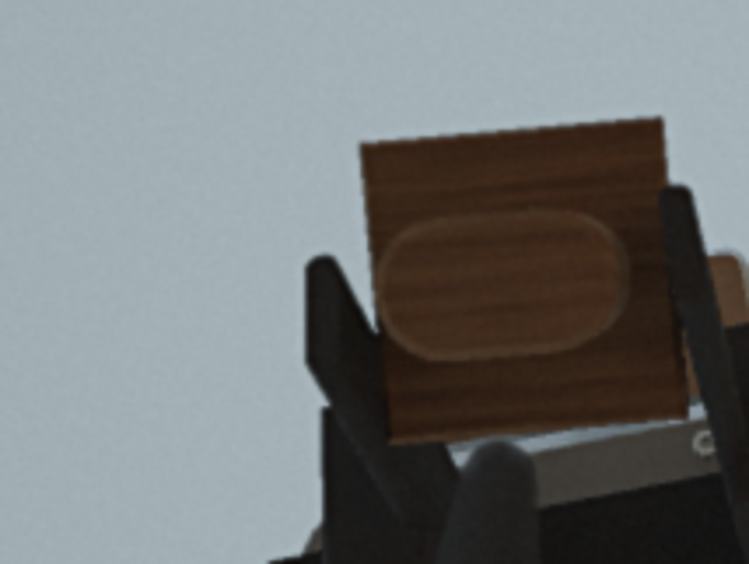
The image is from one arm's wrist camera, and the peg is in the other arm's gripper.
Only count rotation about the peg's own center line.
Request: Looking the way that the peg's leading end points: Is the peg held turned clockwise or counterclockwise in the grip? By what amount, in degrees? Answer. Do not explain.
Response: counterclockwise, 6 degrees
